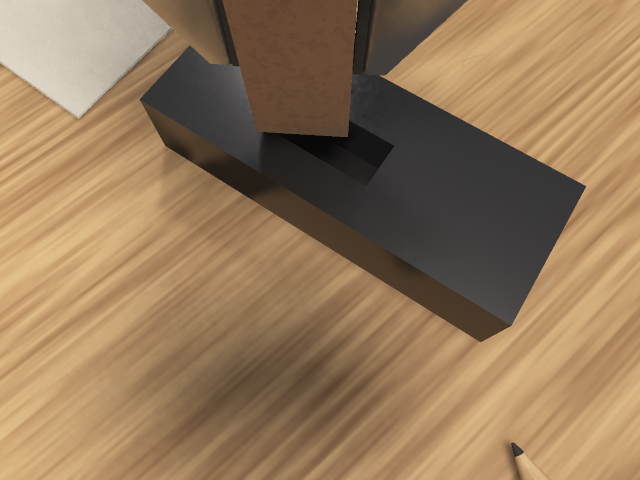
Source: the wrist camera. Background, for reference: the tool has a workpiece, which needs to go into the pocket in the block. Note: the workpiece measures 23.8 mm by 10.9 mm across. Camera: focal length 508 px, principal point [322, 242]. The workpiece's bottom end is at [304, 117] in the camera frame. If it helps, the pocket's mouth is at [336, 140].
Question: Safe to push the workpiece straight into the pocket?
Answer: No. Roll the workpiece 29° clockwise, as seen from its upper end. Shift the workpiece 8.7 mm right and 5.1 mm toward the camera. Then guide it straight in.

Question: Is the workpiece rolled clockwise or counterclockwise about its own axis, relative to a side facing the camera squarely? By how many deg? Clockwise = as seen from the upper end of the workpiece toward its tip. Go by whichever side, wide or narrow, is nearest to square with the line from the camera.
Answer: clockwise, 9°
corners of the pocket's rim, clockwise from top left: [309, 98], [394, 145], [366, 186], [279, 135]
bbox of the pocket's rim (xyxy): [279, 98, 394, 186]
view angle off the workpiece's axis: 32°
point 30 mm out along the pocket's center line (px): [340, 65]
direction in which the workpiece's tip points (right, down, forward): [0.01, 0.31, 0.95]
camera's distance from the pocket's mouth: 13.8 cm
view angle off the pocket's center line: 31°
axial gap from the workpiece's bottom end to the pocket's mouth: 3.2 mm
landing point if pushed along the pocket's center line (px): [304, 124]
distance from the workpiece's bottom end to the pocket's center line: 10.1 mm
